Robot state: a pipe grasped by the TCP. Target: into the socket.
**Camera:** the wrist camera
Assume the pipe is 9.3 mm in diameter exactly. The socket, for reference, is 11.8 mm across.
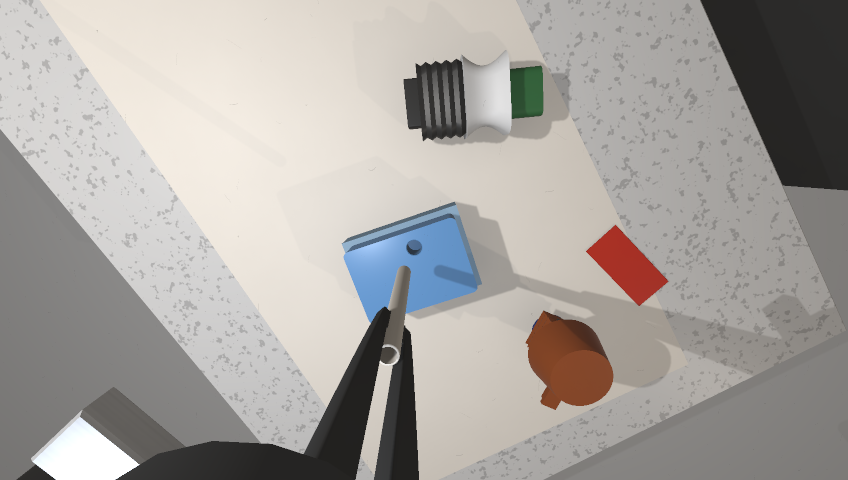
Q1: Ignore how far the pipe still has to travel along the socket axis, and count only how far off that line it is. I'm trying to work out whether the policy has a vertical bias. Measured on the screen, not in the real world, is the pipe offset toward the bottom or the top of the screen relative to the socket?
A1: Bottom
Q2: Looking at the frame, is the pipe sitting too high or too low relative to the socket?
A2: Too low
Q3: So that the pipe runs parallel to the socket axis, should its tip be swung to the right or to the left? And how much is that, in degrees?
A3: right, 1.2°
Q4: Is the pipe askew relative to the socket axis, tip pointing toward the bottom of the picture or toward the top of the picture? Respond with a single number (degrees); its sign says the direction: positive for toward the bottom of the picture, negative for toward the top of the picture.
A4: 0.7
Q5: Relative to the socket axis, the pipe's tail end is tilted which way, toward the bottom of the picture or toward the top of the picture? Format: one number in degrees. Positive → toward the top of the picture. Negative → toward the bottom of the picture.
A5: 0.7
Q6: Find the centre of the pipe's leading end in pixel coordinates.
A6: [404, 272]
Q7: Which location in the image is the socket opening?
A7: [414, 247]
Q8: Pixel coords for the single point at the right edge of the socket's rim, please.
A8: [422, 247]
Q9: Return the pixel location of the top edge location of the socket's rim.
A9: [414, 240]
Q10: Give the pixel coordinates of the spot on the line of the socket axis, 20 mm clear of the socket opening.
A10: [413, 254]
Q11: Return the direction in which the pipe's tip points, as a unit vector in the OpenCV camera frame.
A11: [0.00, -0.20, 0.98]
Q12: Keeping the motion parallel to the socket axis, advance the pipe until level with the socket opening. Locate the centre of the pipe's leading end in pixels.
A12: [407, 260]
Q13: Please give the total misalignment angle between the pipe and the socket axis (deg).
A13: 1.3°
